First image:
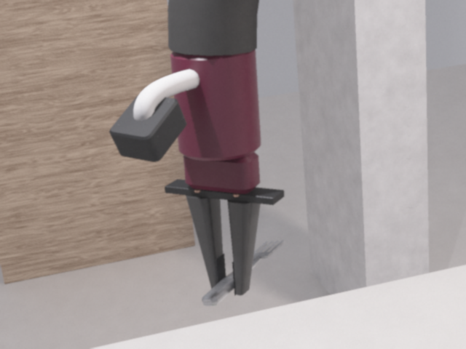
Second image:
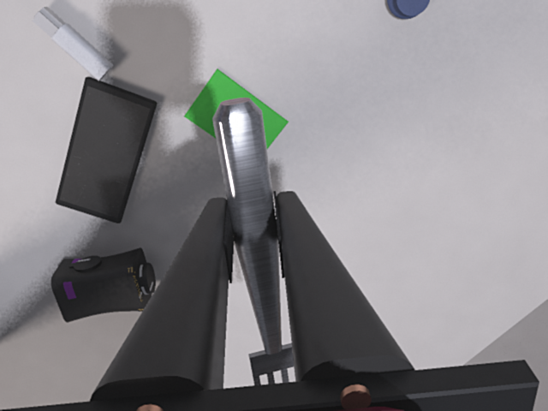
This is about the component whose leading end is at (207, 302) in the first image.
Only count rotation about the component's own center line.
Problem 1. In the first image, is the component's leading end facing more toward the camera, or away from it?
toward
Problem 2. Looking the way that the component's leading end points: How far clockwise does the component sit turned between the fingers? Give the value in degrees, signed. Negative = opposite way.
11
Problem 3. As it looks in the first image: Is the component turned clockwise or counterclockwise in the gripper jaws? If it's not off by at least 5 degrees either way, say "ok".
counterclockwise
